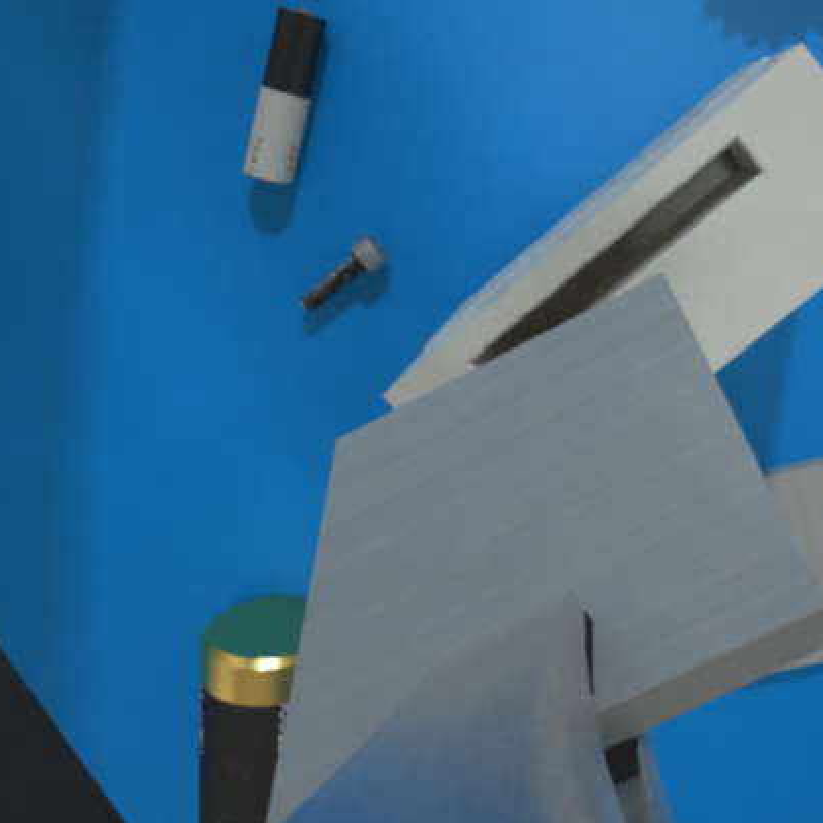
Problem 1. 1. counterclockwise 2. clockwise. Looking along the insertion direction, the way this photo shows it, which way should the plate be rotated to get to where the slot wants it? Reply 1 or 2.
1

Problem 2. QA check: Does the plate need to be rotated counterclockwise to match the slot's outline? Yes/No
Yes

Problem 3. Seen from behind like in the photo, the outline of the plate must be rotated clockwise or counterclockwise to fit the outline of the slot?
counterclockwise

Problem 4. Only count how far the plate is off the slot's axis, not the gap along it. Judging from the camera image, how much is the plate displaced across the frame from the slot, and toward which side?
19.3 mm toward the left

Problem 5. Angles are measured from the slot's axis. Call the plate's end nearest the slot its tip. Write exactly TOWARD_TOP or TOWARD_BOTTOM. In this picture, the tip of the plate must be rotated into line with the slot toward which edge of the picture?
TOWARD_BOTTOM

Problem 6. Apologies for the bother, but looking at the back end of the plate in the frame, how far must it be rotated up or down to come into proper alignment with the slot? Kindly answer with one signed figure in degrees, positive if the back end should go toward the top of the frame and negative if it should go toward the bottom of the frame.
+16°

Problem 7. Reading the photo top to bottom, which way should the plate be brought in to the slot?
Toward the top

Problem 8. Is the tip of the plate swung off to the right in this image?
No.
